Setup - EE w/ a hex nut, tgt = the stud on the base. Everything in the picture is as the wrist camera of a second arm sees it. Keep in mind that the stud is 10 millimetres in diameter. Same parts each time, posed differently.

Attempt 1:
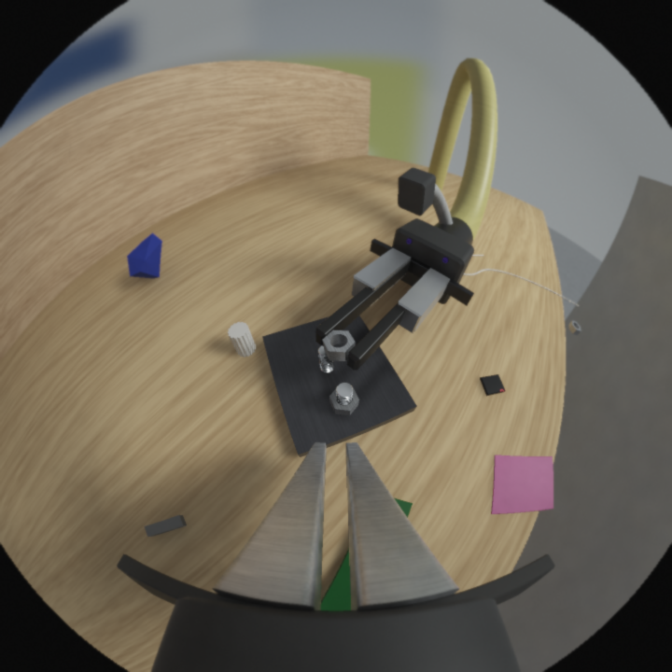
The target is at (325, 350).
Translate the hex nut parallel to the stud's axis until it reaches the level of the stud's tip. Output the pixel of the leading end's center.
(339, 360)
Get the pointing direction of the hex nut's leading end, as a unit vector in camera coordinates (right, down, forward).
[0.07, 0.68, 0.73]
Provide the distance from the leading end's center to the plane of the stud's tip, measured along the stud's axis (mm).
11 mm

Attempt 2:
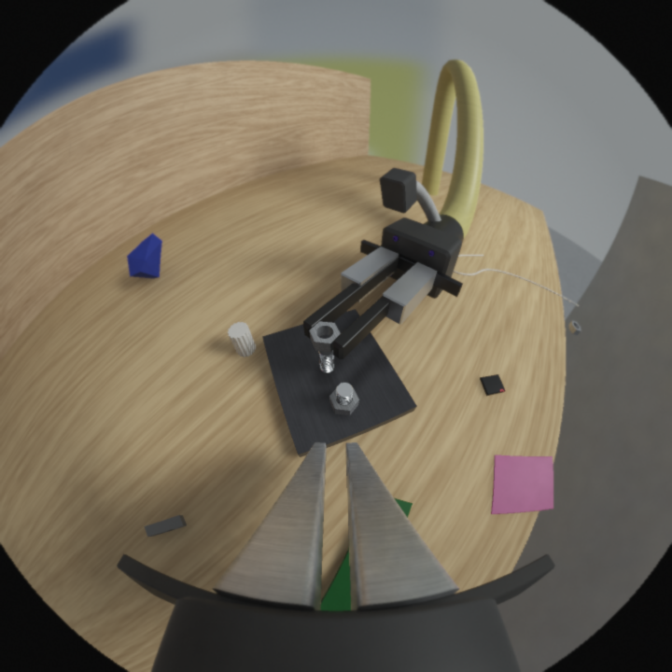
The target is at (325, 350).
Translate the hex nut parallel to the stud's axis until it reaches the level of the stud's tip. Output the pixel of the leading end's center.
(325, 350)
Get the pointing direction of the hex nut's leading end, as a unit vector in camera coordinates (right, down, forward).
[0.01, 0.65, 0.76]
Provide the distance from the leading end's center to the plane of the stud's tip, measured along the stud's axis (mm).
9 mm

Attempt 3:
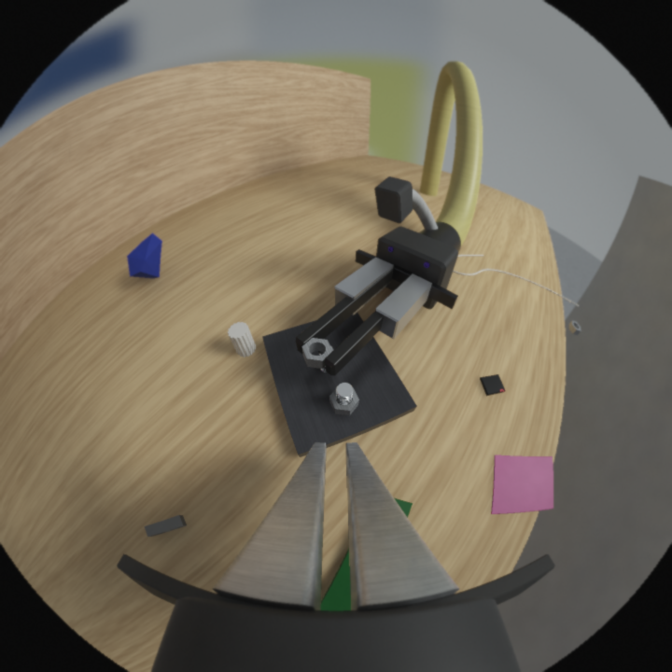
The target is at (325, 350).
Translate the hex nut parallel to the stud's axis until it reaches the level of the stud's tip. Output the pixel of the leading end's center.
(317, 359)
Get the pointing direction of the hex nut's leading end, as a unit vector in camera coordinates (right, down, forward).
[-0.03, 0.66, 0.75]
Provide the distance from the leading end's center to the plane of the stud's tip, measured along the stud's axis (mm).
2 mm

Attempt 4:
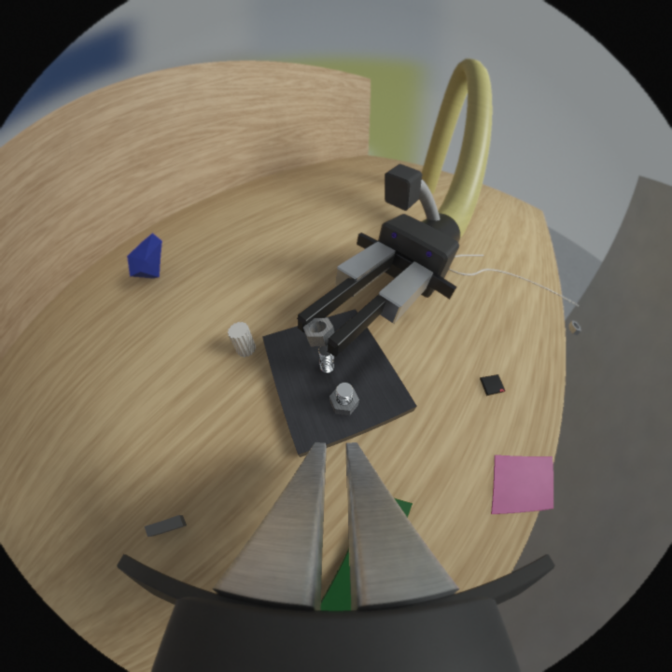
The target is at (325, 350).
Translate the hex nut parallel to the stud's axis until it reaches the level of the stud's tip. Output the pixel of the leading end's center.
(321, 348)
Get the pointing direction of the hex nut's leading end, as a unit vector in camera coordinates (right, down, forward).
[0.17, 0.72, 0.67]
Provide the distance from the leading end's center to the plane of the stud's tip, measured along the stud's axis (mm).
11 mm

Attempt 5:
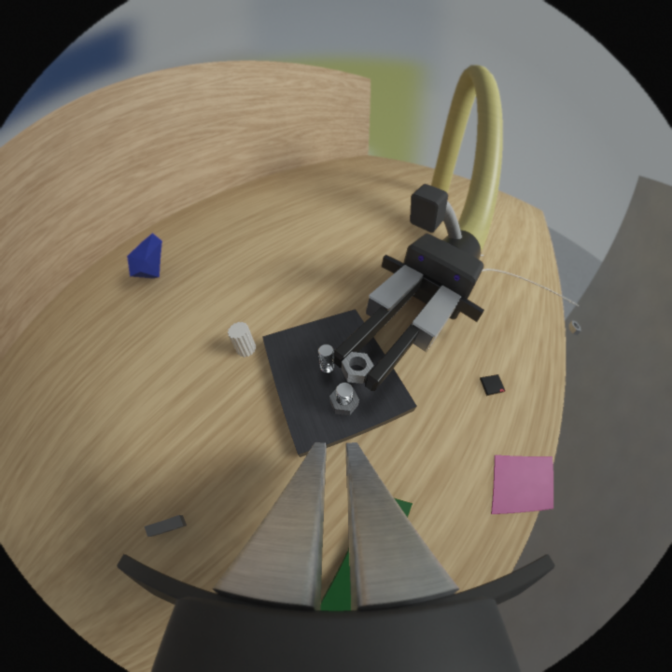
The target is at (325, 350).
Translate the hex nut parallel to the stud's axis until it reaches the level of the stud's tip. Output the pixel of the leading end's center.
(356, 372)
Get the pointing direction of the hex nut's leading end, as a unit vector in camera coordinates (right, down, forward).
[-0.01, 0.67, 0.74]
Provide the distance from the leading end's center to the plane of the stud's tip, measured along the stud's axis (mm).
1 mm

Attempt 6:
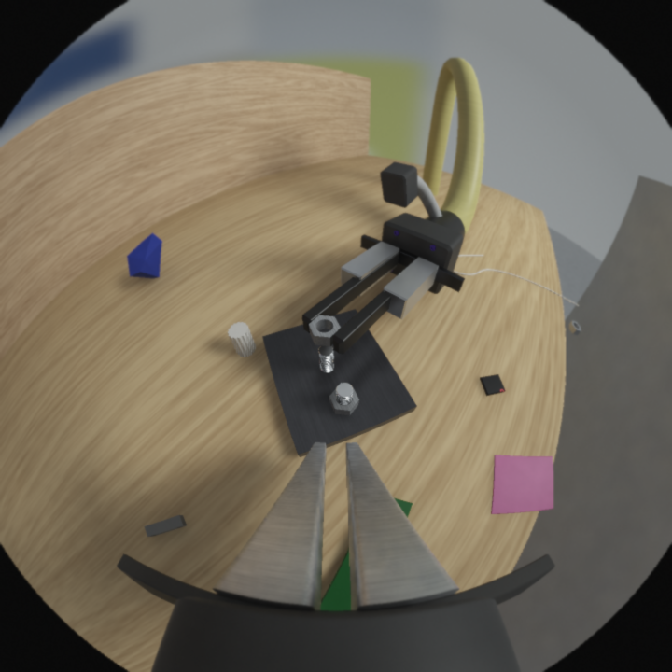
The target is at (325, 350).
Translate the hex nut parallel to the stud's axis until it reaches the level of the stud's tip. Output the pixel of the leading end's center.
(325, 350)
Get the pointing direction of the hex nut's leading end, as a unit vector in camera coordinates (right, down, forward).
[0.01, 0.65, 0.76]
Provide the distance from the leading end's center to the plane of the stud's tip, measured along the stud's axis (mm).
15 mm

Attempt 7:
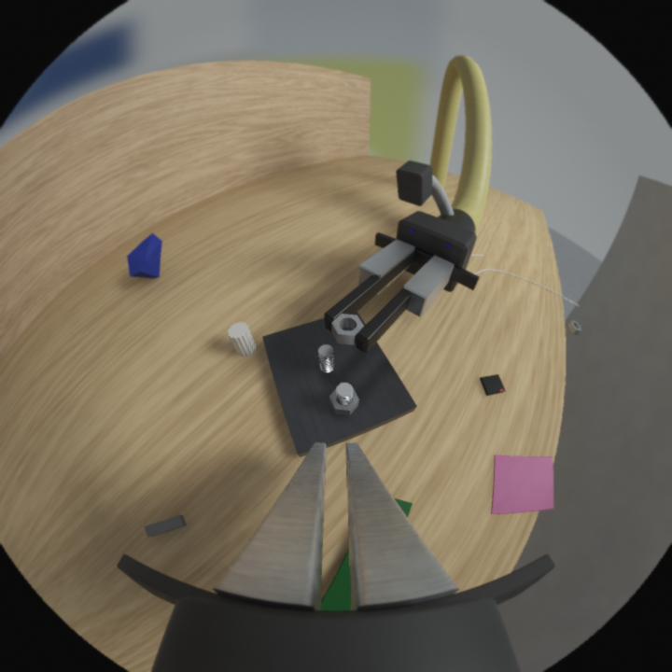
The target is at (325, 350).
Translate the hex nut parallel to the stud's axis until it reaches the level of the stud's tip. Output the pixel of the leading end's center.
(346, 350)
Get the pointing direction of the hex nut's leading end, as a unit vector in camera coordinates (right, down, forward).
[0.01, 0.65, 0.76]
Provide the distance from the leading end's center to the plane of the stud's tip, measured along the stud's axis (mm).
16 mm

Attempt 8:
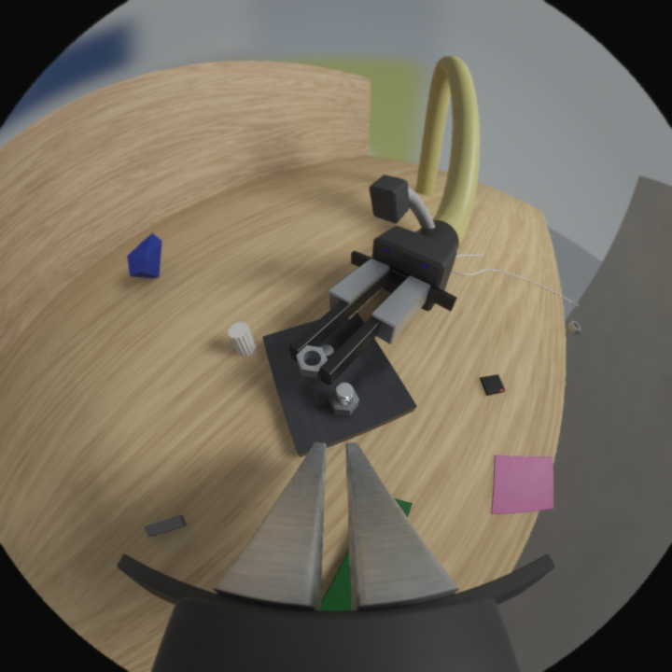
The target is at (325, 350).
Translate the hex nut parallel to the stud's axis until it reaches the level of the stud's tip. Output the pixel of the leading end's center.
(312, 367)
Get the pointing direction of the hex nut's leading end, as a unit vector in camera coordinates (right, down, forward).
[-0.10, 0.58, 0.81]
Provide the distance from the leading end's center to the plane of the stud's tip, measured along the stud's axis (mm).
3 mm
